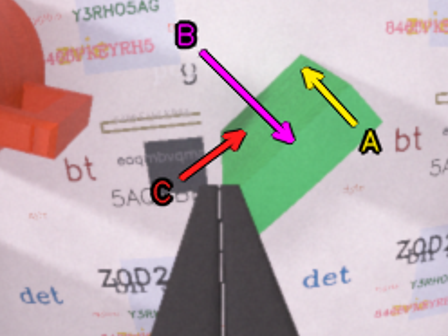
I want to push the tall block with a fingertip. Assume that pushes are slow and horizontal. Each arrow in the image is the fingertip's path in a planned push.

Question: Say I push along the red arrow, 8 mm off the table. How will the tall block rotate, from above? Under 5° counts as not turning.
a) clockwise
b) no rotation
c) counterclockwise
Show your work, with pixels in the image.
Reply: The push goes from (182, 177) to (241, 133).
In the image, it goes mostly right.
The center of mass is at (284, 127). Projected to the push's height, it's at (274, 109).
The push's line passes through the center of mass.
Pushing right, through the center of mass, slides it with almost no turn.
Answer: b
